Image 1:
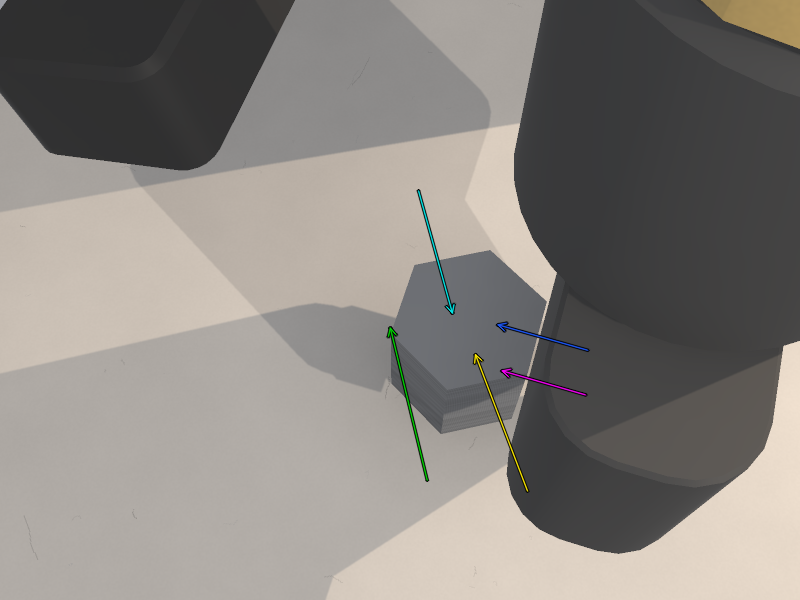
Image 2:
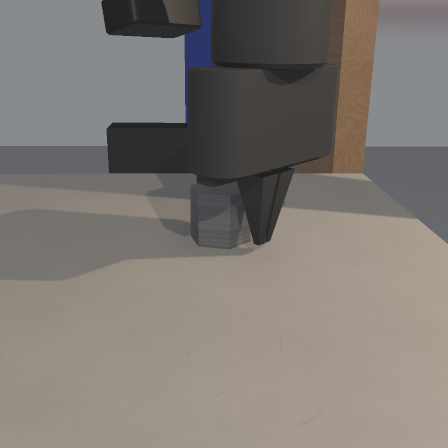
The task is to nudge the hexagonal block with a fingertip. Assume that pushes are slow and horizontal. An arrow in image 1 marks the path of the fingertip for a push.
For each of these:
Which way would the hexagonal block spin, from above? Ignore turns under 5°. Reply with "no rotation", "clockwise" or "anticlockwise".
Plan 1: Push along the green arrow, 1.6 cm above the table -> clockwise
